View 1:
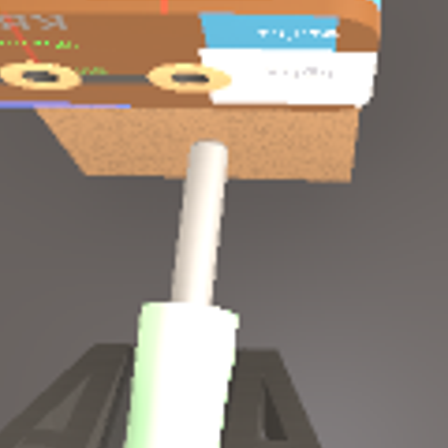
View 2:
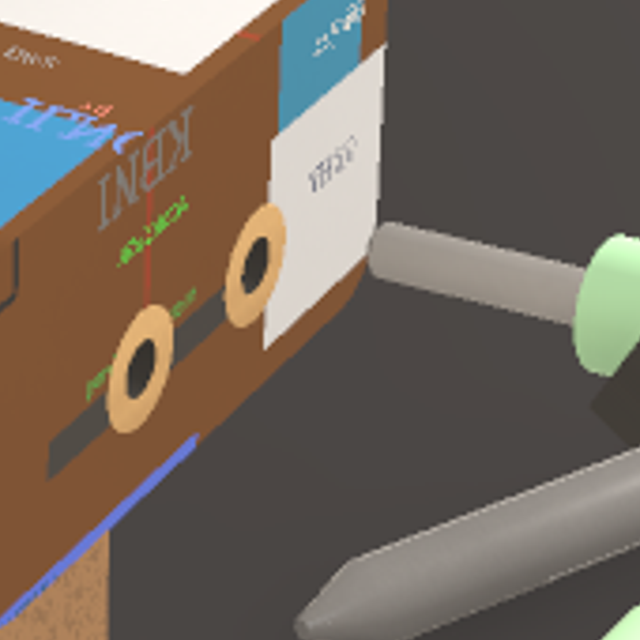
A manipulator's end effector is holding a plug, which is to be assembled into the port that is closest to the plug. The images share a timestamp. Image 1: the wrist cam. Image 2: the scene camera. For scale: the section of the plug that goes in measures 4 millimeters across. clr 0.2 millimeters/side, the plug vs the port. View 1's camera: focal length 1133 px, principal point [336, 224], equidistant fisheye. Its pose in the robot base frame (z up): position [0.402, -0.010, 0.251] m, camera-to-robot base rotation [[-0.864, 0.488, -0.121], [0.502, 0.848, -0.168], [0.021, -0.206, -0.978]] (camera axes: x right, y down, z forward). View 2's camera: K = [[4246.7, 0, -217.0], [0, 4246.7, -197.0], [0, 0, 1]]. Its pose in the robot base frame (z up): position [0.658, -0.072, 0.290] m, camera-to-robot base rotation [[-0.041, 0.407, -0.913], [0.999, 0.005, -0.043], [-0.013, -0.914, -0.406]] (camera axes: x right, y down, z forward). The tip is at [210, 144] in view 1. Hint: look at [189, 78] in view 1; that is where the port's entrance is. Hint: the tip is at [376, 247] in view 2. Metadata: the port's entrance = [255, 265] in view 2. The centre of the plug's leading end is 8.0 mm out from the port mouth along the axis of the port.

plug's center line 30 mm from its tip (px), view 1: [176, 433]
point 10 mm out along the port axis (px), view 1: [184, 168]
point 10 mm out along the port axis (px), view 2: [381, 304]
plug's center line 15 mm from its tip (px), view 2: [567, 294]
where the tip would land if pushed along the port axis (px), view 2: [275, 217]
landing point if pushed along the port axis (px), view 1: [214, 71]
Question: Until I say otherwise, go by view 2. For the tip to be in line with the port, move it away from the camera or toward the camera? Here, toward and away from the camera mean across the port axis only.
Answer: toward
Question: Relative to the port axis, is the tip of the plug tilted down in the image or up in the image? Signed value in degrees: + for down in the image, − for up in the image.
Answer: 3
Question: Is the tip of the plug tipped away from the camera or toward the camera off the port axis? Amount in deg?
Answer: away, 6 degrees
